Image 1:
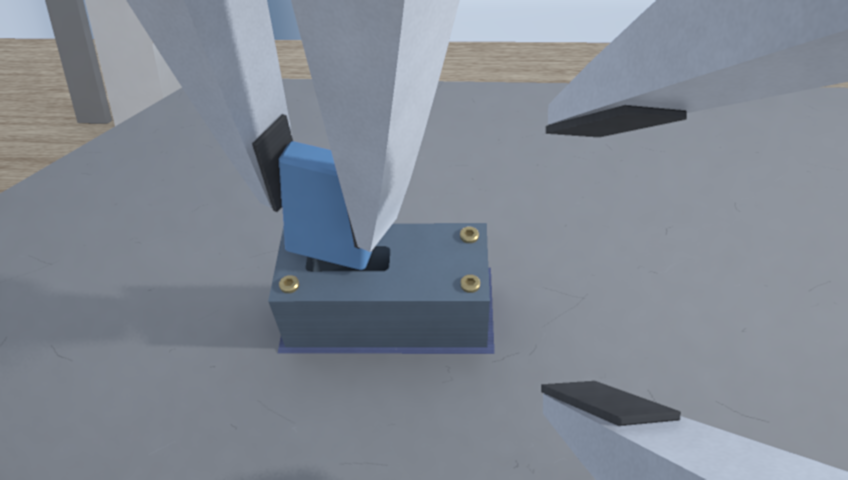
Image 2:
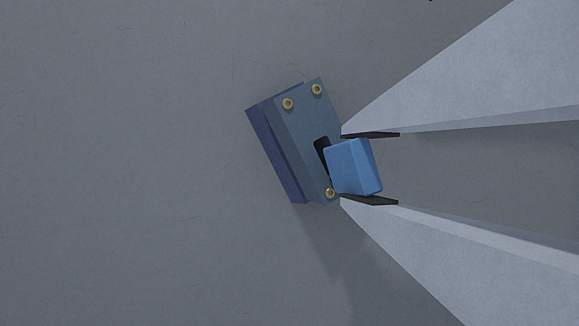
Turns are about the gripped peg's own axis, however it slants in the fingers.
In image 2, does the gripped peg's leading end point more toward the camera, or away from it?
Away
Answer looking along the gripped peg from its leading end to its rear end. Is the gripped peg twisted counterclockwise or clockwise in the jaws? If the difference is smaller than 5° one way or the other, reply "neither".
Clockwise
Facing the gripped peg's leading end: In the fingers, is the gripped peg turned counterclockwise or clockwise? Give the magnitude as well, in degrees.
17° clockwise
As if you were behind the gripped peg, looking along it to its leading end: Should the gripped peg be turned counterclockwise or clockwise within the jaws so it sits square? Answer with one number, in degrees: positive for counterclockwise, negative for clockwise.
-17
